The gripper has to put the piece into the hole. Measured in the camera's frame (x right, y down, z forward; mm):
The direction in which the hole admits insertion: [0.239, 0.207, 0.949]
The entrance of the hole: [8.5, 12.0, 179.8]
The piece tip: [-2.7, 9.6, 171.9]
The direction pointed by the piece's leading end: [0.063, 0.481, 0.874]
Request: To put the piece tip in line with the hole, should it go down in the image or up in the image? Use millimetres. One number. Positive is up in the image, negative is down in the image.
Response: -1
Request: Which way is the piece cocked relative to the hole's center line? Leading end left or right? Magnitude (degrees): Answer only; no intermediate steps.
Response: Left, 10 degrees
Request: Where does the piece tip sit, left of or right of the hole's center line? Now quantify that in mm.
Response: Left, 9 mm
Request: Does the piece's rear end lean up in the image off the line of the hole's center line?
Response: Yes
